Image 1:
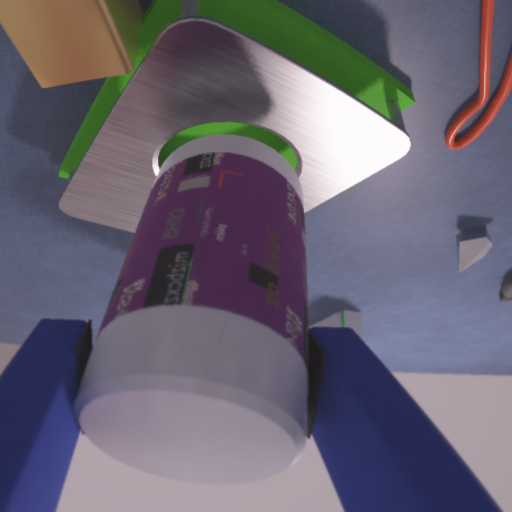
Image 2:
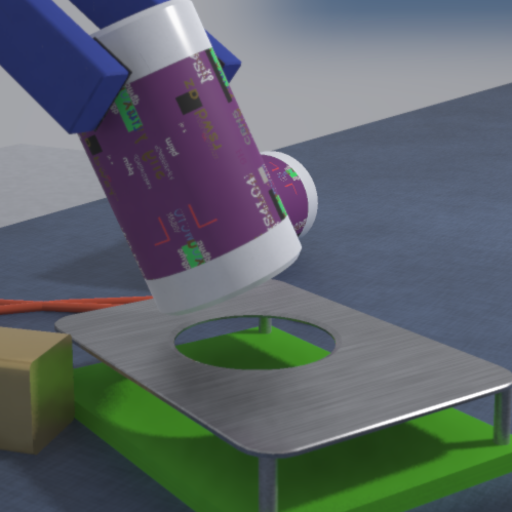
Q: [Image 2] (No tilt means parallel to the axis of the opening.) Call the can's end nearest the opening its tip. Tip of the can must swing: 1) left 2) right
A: 1
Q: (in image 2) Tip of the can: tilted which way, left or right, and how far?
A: 24° to the right
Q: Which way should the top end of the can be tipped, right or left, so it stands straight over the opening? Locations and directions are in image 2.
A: It should be tipped right.
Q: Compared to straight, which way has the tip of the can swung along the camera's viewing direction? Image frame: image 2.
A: Toward the camera
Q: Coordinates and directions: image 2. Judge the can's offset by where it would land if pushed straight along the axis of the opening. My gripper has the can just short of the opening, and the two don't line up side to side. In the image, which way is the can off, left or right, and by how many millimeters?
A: Left, 7.3 mm
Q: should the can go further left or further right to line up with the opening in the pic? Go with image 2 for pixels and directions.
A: further right
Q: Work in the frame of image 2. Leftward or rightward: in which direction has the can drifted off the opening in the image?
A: Leftward
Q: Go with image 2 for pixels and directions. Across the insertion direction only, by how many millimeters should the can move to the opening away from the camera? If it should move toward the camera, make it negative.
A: -3.8 mm
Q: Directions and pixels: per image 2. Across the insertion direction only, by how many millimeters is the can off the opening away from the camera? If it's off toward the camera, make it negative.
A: +3.8 mm
